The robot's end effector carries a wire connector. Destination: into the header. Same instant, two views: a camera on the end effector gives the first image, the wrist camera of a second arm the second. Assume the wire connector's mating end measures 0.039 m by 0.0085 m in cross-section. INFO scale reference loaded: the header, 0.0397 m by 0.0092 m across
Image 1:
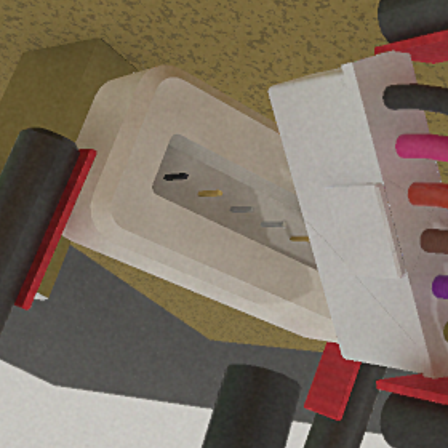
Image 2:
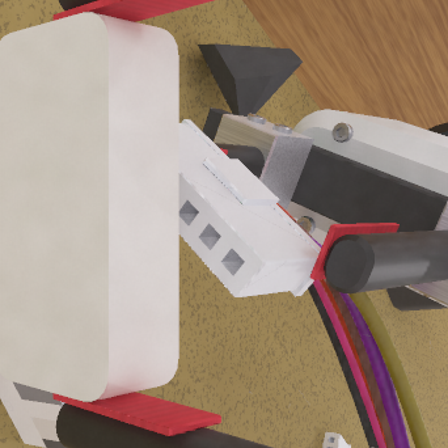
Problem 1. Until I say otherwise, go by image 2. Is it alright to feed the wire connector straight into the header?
Not yet. Turn the wire connector 49° anticlockwise, as seen from its rear end. Then guide it straight in.
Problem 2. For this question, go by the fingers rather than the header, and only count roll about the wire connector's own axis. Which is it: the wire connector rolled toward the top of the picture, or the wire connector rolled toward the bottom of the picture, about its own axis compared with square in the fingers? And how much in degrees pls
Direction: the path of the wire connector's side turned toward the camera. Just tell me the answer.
18° down
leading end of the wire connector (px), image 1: (328, 217)
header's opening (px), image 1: (274, 216)
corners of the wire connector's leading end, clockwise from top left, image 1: (265, 87), (315, 72), (386, 336), (342, 360)
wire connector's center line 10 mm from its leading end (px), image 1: (374, 217)
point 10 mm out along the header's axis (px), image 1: (312, 216)
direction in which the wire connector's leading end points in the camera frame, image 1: [-0.62, 0.01, 0.79]
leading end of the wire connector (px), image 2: (177, 201)
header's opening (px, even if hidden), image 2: (124, 199)
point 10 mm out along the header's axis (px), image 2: (164, 199)
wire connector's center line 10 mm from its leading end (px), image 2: (212, 201)
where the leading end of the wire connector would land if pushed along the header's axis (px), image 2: (124, 201)
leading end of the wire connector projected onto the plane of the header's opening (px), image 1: (275, 218)
